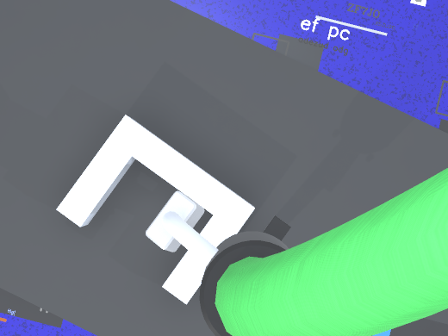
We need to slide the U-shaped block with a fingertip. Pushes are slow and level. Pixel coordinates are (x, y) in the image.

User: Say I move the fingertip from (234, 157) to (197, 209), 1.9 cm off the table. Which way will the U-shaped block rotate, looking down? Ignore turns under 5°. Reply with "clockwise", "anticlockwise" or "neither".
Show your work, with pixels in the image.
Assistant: In the image, it goes mostly down.
The center of mass is at (165, 197).
The push's line passes right of the center of mass.
Pushing down, right of the center of mass, turns it clockwise.
Answer: clockwise
